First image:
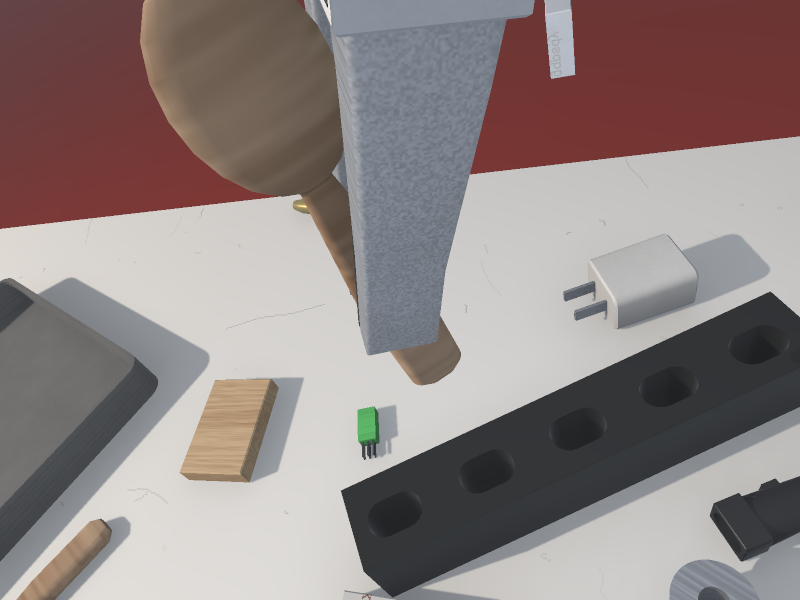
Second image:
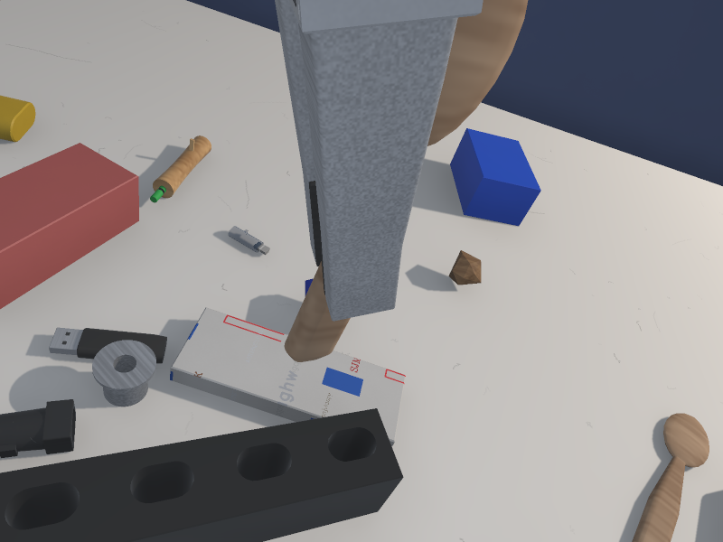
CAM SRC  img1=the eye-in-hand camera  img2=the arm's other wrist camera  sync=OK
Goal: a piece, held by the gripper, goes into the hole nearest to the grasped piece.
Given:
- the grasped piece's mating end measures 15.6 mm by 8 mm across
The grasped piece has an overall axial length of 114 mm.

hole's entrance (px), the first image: [486, 471]
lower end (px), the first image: [439, 371]
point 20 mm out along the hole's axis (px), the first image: [476, 446]
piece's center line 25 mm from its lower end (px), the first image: [408, 323]
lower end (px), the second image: [305, 354]
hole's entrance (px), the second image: [264, 461]
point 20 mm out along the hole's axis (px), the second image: [272, 436]
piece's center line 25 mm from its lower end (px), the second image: [333, 298]
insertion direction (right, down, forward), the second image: [-0.27, 0.69, 0.67]
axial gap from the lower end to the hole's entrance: 69 mm
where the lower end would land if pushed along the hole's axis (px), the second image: [269, 460]
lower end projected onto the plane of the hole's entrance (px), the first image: [481, 473]
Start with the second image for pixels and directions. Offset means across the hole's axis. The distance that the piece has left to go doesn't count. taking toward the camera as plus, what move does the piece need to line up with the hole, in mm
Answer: +1 mm
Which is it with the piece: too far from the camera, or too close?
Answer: Too far from the camera, 1 mm.
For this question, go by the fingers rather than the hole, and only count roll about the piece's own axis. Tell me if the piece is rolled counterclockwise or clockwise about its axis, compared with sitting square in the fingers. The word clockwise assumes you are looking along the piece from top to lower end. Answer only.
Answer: counterclockwise
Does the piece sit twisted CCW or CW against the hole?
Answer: It sits twisted 7° CCW.
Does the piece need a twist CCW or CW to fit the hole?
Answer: It needs a 7° twist CW.
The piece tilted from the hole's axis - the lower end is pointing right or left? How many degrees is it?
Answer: 5 degrees left
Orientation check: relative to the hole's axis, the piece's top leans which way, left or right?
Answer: right
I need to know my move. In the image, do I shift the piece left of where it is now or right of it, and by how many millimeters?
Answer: Left of it, 2 mm
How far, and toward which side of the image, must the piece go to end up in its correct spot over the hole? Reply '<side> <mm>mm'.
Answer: left 2mm
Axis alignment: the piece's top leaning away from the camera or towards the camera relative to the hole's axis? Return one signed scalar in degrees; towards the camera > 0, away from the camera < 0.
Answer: -4
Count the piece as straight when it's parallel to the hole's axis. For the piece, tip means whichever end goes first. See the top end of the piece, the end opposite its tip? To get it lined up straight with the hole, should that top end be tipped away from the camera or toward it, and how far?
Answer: Toward the camera, 4 degrees.
